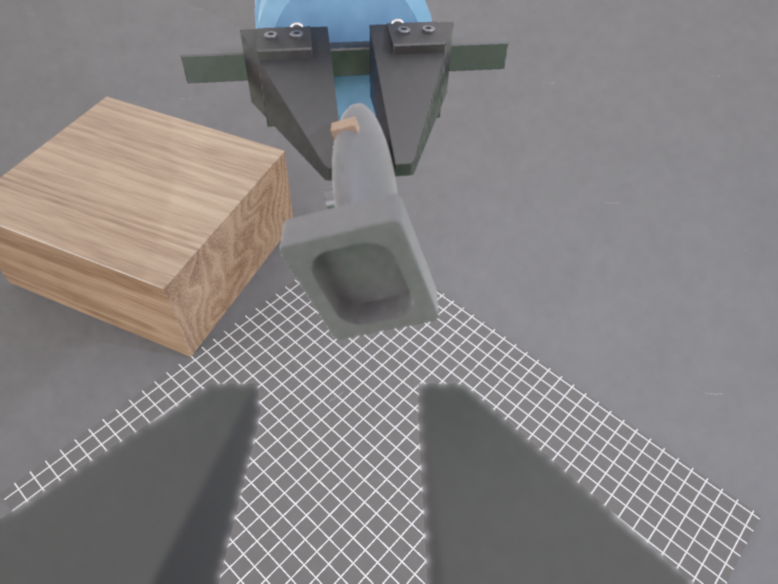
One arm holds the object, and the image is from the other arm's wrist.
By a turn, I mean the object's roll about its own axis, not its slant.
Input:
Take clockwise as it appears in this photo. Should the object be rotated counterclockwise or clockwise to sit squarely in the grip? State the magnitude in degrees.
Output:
19° clockwise
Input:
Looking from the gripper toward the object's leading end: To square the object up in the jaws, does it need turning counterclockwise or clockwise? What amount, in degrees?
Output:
19° counterclockwise
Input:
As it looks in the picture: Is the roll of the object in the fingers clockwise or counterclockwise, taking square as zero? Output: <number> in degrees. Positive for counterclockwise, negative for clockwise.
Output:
19
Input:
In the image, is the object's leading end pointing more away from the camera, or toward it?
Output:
Toward
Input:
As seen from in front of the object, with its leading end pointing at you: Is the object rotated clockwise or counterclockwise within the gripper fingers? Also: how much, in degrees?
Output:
19° counterclockwise
